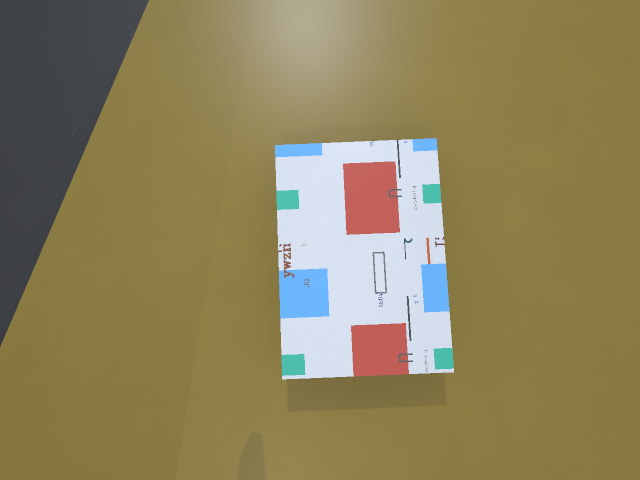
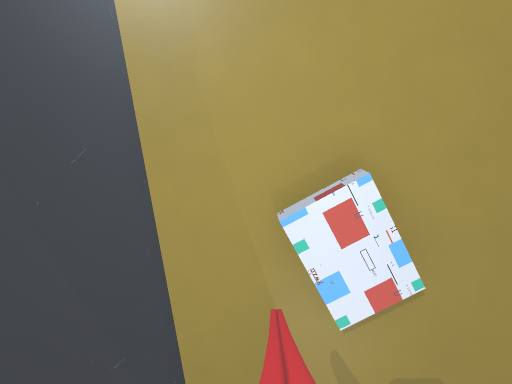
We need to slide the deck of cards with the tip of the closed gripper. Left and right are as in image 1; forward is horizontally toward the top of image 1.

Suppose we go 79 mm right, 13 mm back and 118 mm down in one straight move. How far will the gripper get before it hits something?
About 137 mm
